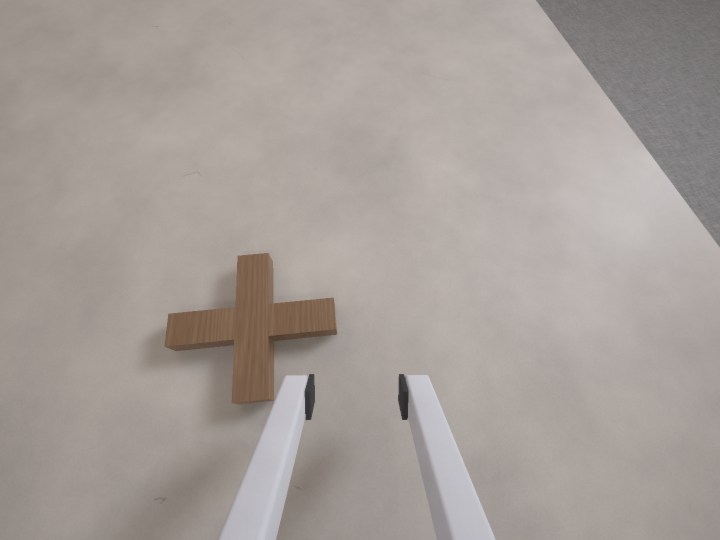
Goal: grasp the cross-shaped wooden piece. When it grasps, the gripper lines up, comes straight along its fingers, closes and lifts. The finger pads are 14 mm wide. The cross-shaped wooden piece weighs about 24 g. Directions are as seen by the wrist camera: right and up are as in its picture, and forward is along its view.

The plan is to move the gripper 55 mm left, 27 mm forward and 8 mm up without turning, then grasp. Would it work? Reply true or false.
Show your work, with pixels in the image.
Open fingertips: [221, 355] and [292, 355]
Their height above the table: 12 mm
Way in: clear.
The fingers overlap it by 6 mm from their tips.
Width at the pads: 19 mm
Once gripped, the pads press on it about 10° from head-on.
Weight: about 24 g
Center of mass: [254, 324]
The pads can hold that.
Answer: true
